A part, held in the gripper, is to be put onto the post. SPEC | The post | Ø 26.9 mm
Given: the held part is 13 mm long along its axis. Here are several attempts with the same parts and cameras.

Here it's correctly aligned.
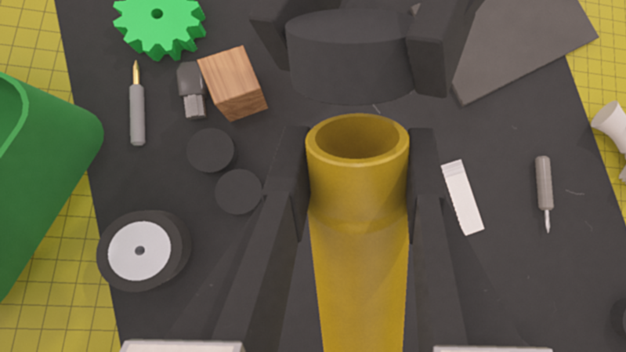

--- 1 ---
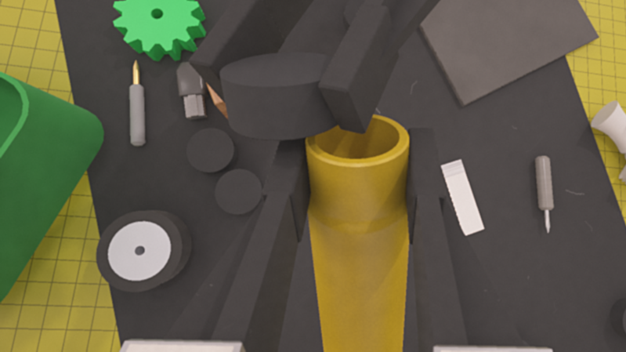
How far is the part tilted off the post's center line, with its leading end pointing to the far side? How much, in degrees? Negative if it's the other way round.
-4
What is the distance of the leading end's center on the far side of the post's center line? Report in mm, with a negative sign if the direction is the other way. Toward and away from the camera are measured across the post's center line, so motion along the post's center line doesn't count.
7

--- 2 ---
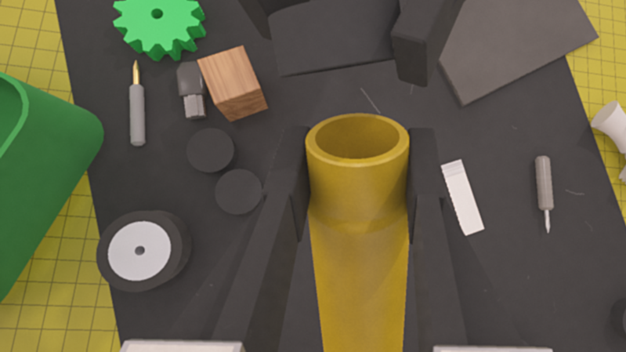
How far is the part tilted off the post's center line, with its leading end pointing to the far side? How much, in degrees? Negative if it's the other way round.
-21
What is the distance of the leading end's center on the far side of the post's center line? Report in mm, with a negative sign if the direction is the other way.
1

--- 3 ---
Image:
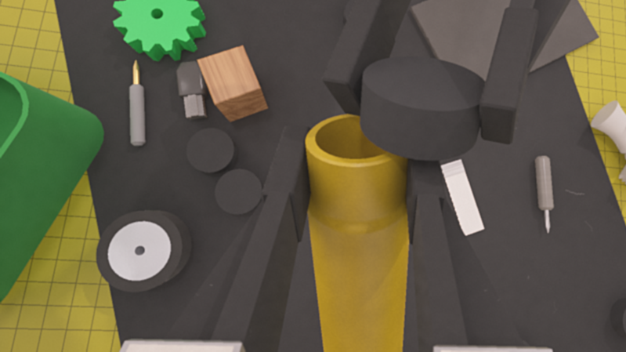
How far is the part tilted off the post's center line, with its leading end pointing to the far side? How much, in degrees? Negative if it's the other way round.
2
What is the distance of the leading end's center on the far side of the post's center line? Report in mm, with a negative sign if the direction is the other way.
1

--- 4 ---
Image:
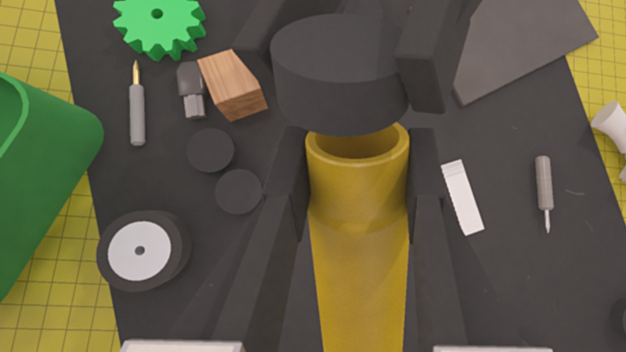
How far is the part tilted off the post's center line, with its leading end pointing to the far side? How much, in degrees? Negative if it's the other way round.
10
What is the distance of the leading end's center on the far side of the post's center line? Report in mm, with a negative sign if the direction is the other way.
-5

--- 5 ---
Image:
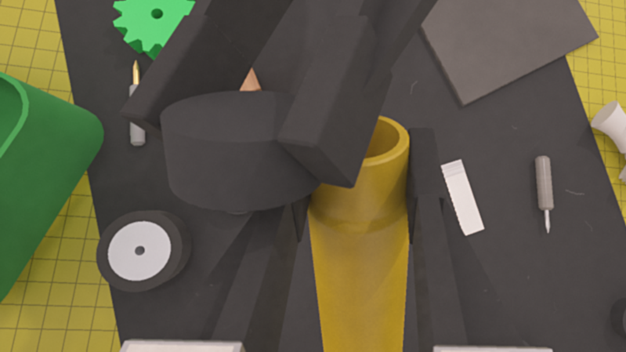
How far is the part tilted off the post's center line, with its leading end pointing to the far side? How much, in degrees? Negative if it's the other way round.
-8
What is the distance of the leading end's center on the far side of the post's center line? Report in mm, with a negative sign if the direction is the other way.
-18
